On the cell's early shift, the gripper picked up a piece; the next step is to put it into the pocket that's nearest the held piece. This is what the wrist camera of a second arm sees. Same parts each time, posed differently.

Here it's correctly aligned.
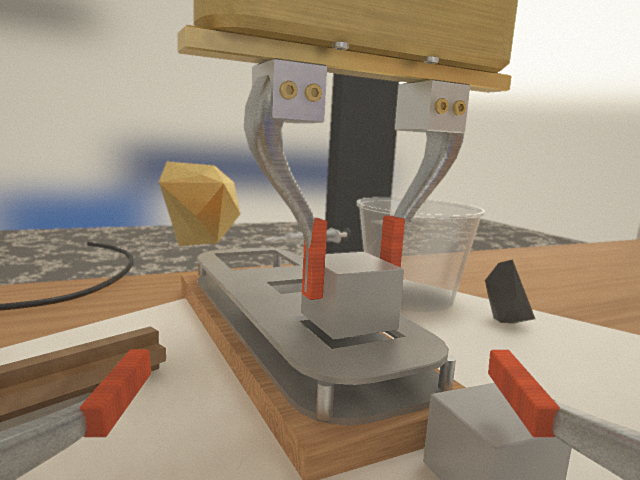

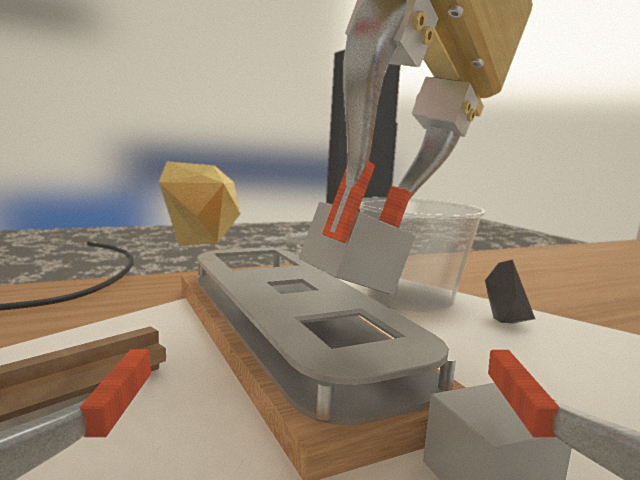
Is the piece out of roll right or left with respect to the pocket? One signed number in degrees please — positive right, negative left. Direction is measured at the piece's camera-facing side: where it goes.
3

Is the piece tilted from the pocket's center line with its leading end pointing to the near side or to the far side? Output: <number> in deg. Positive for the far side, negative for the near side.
-12

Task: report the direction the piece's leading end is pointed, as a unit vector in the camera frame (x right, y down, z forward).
[-0.35, 0.94, 0.04]

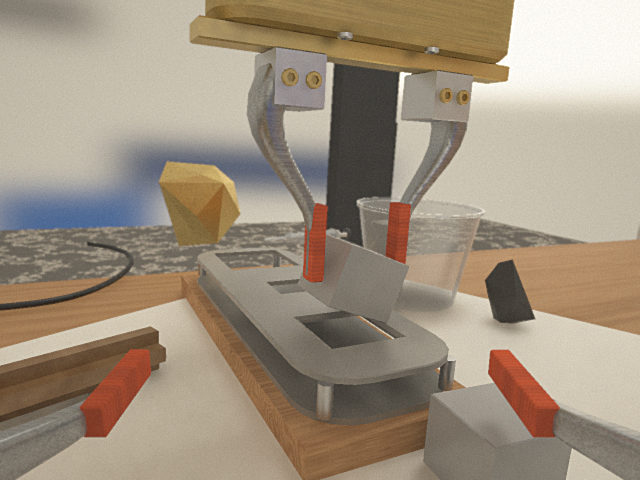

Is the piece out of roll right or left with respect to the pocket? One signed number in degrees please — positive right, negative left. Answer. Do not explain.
0

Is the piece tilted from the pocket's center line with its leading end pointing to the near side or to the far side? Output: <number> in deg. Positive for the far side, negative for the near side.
-11

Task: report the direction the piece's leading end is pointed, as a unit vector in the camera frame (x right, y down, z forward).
[-0.36, 0.93, 0.05]

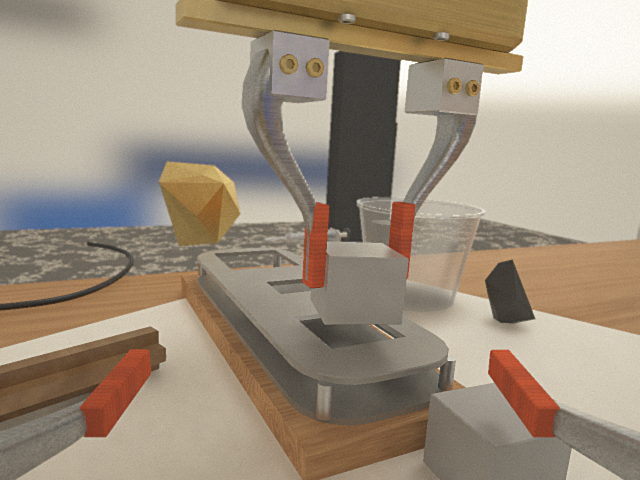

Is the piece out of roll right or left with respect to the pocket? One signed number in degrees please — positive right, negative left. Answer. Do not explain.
-16

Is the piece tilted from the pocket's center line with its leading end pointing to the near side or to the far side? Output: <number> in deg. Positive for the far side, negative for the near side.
-2

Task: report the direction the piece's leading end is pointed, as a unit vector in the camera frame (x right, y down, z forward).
[-0.07, 0.98, 0.19]

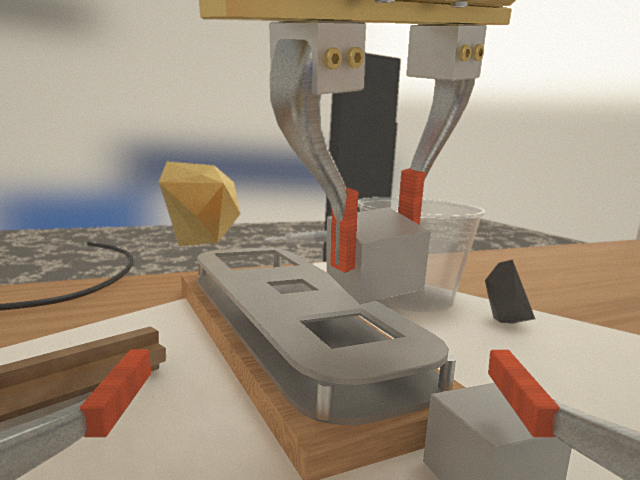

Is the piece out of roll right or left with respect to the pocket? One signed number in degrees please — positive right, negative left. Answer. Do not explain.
-2

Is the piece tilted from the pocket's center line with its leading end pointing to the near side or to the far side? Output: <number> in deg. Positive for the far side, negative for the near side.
12

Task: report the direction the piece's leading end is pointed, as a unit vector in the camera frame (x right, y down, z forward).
[-0.01, 0.91, 0.42]

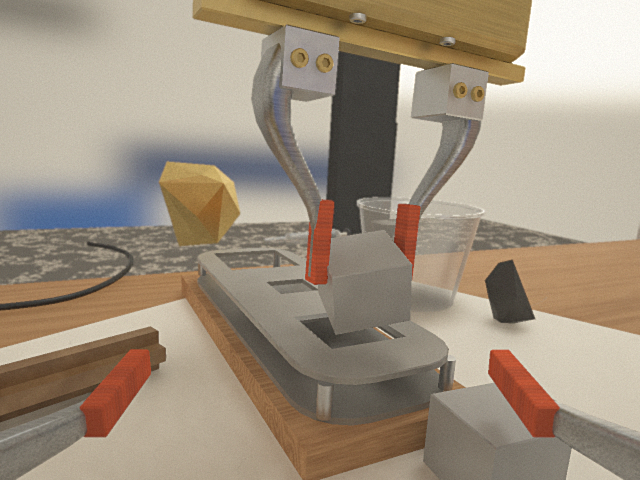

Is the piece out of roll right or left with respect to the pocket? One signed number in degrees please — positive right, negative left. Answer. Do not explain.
-14

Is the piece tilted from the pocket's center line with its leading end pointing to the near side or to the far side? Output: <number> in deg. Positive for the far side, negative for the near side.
16

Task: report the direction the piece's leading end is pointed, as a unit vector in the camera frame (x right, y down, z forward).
[0.06, 0.88, 0.48]
